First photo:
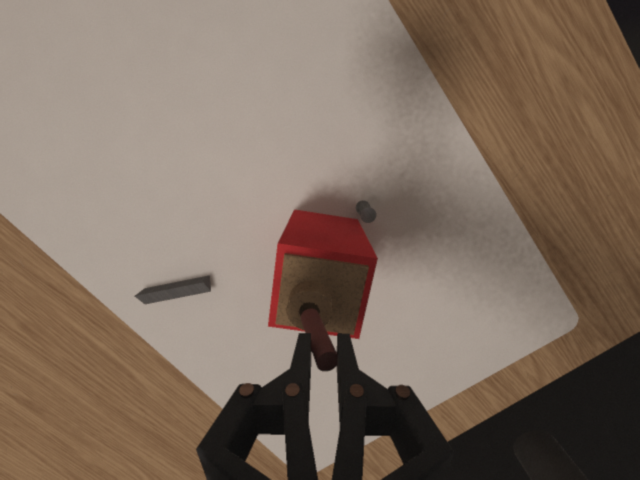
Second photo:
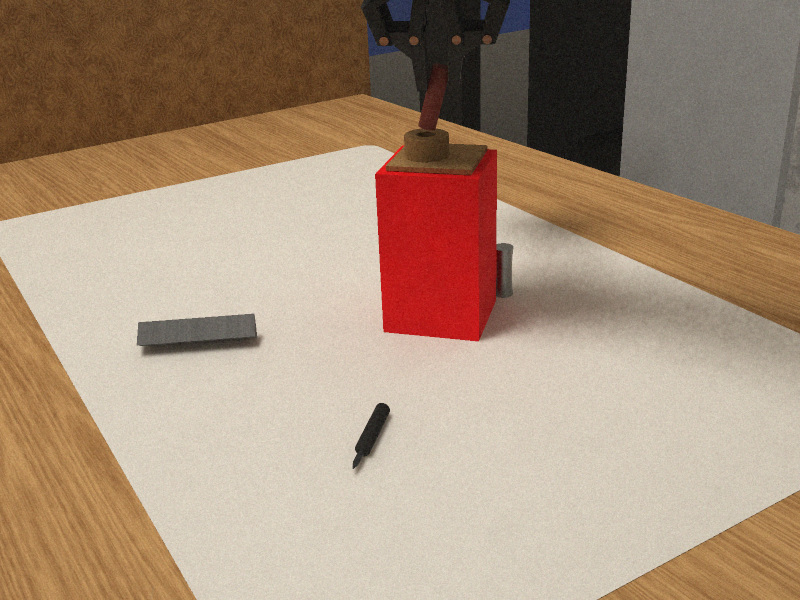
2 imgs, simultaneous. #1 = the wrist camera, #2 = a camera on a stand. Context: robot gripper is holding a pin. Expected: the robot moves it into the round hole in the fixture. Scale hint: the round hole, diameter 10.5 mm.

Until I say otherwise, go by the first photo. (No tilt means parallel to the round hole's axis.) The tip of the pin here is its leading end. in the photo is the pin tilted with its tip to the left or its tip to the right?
left
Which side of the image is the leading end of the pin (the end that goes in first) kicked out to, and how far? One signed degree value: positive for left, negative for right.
15.0°
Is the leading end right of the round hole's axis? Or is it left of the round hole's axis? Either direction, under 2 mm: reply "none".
none
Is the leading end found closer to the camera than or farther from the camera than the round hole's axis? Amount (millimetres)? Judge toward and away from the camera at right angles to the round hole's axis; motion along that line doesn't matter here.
0.7 mm farther
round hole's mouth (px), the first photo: (309,311)
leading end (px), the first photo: (309,316)
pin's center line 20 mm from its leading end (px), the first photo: (319,341)
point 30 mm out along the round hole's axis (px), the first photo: (306,349)
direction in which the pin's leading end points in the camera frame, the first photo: [-0.25, -0.29, 0.92]
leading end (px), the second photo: (426,127)
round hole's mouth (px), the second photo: (426,134)
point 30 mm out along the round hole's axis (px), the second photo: (424,77)
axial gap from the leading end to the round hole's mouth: 3.9 mm
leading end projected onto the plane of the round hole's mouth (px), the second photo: (427,134)
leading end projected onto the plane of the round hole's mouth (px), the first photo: (310,312)
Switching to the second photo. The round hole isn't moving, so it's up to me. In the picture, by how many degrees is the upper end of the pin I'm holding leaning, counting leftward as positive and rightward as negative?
-14.9°
